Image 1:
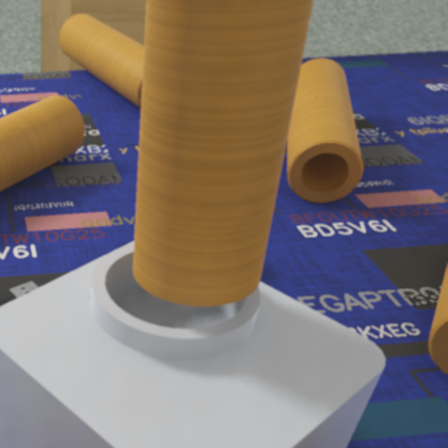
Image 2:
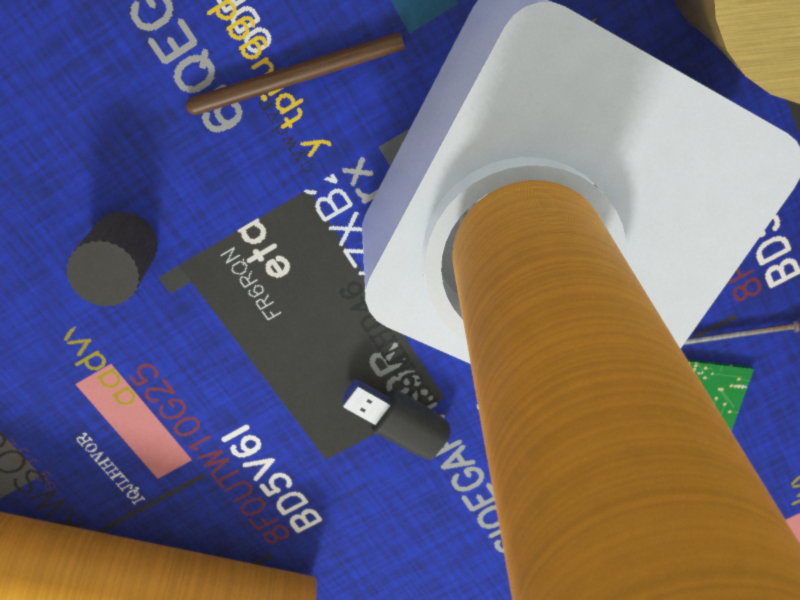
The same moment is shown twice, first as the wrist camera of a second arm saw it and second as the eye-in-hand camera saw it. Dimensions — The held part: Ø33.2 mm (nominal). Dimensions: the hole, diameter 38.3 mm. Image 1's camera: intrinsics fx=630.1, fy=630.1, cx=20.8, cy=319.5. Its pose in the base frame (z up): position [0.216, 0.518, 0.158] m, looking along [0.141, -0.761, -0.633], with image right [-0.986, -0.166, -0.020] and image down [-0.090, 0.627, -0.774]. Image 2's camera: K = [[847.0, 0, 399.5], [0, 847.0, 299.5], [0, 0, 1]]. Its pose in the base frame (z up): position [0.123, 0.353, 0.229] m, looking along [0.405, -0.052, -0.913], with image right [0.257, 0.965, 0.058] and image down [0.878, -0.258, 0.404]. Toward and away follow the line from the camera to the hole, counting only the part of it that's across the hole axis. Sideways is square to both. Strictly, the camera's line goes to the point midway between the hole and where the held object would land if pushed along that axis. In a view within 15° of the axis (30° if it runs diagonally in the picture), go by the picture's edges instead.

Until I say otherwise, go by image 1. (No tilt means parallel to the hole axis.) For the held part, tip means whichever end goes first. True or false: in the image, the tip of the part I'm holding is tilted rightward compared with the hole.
True

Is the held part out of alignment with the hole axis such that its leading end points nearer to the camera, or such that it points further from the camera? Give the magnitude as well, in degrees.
nearer, 3°

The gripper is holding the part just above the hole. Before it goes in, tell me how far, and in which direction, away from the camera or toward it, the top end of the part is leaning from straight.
3 degrees, away from the camera
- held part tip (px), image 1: (195, 271)
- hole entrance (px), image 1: (174, 284)
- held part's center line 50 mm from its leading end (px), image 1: (218, 80)
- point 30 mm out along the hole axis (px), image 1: (190, 186)
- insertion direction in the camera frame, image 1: [0.02, 0.77, 0.63]
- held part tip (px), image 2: (528, 253)
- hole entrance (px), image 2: (526, 265)
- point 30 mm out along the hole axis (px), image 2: (556, 322)
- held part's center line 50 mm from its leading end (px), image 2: (576, 378)
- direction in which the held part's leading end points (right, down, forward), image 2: [-0.02, -0.46, 0.89]
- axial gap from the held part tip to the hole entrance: 5 mm
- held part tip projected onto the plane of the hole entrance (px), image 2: (524, 244)
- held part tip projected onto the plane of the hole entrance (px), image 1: (192, 287)
